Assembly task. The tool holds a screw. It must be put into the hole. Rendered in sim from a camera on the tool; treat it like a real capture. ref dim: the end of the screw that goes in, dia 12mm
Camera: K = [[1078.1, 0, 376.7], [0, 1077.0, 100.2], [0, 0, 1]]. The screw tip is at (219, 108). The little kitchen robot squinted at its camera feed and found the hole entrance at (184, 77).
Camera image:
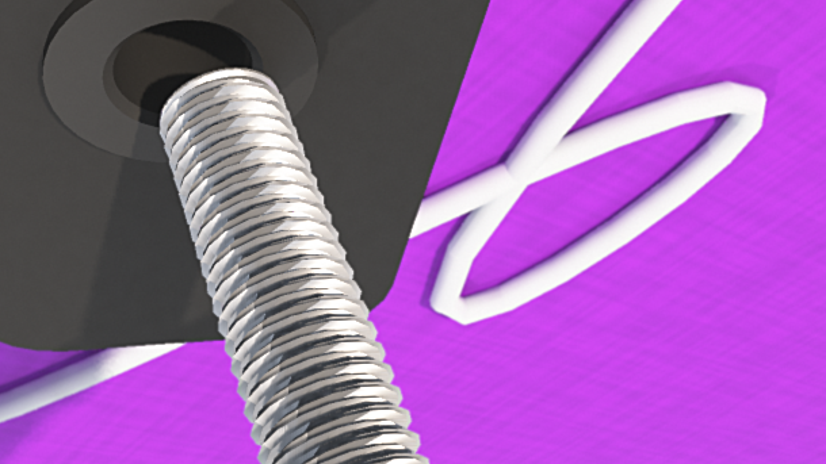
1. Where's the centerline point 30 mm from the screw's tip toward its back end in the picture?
(318, 390)
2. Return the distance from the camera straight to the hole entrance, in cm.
10.4 cm
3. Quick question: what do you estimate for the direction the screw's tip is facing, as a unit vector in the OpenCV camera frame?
[-0.34, -0.73, 0.59]
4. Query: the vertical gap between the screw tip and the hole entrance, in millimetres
3 mm
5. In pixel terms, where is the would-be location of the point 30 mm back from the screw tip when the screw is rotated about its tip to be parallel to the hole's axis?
(252, 400)
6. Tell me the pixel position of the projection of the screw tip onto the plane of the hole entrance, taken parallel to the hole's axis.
(216, 85)
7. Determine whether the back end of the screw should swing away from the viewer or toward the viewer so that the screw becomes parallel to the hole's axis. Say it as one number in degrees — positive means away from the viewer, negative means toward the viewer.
-1.7
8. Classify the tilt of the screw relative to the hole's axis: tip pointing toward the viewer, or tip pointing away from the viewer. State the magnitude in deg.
Toward, 1.7°
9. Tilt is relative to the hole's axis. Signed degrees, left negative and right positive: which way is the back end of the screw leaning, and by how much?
+9.9°
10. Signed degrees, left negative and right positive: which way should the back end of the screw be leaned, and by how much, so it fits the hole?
-9.9°
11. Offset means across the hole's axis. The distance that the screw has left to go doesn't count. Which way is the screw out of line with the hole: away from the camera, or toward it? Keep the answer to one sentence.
It is out of line away from the camera.
